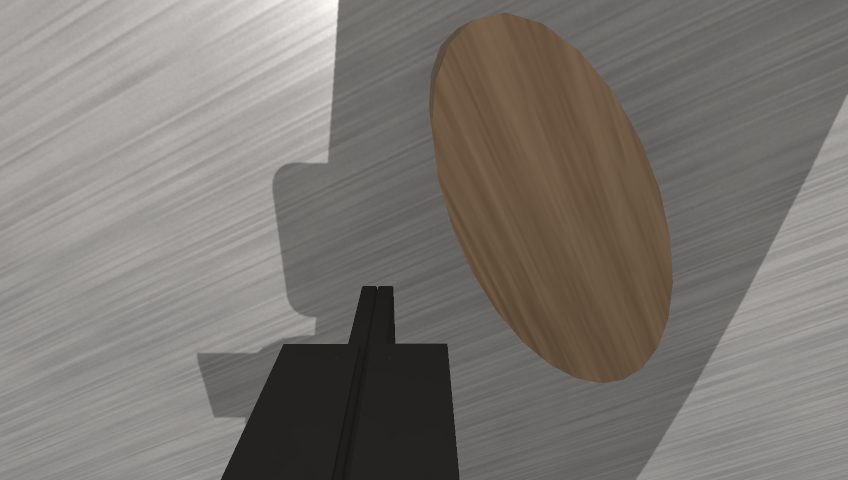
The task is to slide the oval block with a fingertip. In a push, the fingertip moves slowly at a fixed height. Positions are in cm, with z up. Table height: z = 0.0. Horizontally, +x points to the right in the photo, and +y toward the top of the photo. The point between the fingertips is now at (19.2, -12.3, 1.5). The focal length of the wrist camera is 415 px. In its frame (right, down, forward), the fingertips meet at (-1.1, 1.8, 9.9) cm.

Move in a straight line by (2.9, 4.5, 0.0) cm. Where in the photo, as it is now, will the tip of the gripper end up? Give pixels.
(518, 121)

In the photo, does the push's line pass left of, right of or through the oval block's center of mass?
Left of it

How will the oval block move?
It slides, and turns clockwise by about 35° (seen from above).

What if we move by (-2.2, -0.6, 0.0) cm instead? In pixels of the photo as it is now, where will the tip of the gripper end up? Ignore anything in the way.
(290, 337)

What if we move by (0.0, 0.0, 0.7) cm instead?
(376, 333)
